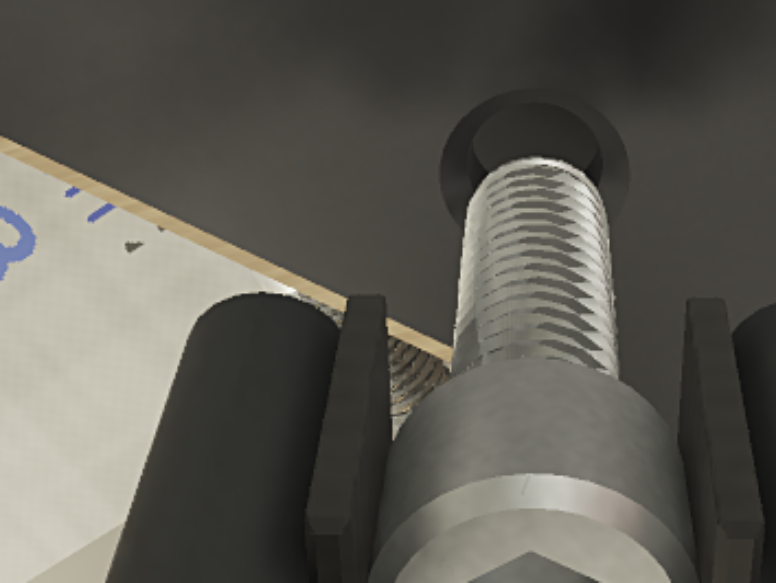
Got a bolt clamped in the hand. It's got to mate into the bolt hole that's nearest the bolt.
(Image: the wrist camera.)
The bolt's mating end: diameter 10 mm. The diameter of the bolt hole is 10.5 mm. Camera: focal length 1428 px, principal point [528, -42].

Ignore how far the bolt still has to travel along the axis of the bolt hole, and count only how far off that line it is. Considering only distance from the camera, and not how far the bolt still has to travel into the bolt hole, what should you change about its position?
Move it farther from the camera

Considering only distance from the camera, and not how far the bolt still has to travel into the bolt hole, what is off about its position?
It is too close to the camera
